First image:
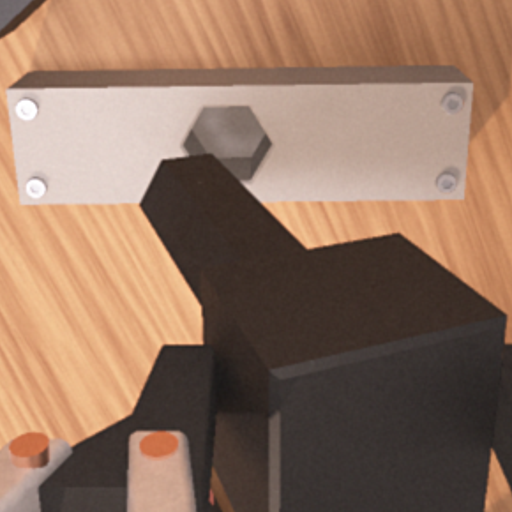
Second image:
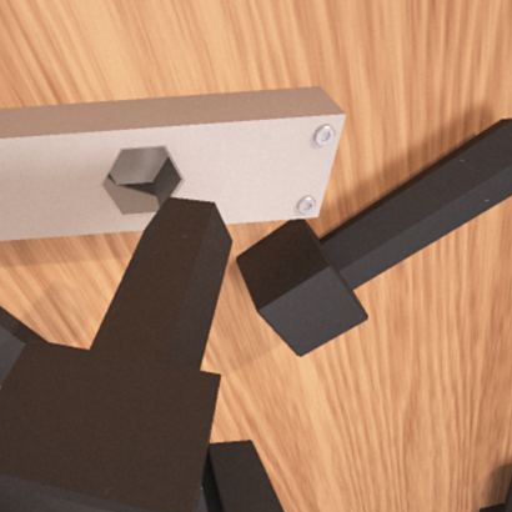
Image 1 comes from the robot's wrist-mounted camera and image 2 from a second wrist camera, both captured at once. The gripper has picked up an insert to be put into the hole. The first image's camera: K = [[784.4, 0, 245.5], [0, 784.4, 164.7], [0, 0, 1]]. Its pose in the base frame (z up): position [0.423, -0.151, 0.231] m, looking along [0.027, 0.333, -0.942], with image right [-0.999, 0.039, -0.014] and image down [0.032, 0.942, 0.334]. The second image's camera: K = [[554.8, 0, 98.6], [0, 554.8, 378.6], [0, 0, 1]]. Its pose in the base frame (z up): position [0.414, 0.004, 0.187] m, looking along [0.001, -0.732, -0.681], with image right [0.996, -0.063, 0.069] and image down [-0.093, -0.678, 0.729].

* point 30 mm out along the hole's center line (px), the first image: (222, 183)
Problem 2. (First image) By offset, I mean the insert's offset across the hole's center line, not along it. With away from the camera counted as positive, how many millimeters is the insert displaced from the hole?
3.7 mm
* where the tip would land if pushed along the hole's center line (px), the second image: (170, 175)
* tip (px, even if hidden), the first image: (186, 195)
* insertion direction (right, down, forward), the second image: [-0.07, -0.73, 0.68]
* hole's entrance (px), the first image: (227, 145)
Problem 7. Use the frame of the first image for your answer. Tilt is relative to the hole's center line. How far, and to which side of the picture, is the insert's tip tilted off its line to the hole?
20.8° to the left
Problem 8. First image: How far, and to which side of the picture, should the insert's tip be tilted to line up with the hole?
20.8° to the right
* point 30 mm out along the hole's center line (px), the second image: (155, 235)
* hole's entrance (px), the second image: (142, 183)
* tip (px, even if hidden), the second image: (188, 232)
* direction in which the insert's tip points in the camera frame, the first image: [-0.35, -0.32, 0.88]
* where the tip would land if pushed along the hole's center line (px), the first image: (196, 152)
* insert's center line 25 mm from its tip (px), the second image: (169, 286)
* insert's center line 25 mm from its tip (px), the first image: (219, 237)
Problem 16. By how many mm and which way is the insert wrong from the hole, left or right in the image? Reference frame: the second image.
8.9 mm right
